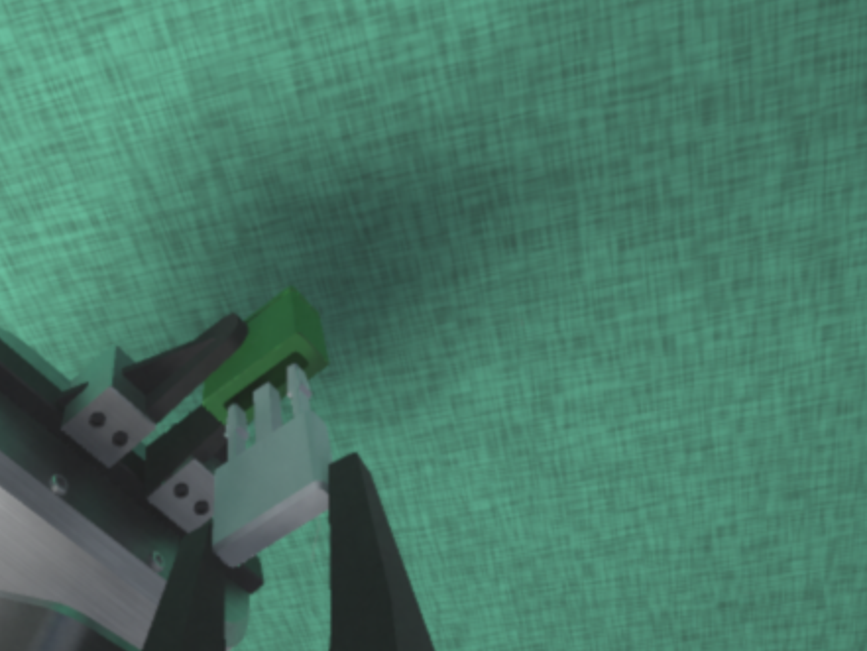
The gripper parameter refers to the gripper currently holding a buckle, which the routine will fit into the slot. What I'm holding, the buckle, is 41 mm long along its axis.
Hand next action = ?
It's lined up and straight, so slide it straight in.
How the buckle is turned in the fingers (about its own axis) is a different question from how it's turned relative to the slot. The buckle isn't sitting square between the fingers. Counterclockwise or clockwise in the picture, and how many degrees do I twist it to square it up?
Clockwise, 7°
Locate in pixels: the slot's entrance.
[265, 384]
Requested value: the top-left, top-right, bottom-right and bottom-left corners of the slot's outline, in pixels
[220, 404], [296, 349], [310, 364], [235, 418]
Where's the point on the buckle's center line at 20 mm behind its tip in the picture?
[270, 449]
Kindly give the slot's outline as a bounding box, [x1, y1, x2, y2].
[220, 349, 310, 418]
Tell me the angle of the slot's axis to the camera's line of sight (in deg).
37
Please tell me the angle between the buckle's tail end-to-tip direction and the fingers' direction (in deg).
4
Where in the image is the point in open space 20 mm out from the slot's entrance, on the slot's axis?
[268, 441]
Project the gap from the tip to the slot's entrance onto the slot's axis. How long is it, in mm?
2.6 mm
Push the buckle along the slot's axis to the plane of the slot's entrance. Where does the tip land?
[266, 384]
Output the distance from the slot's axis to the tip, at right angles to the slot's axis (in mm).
0.2
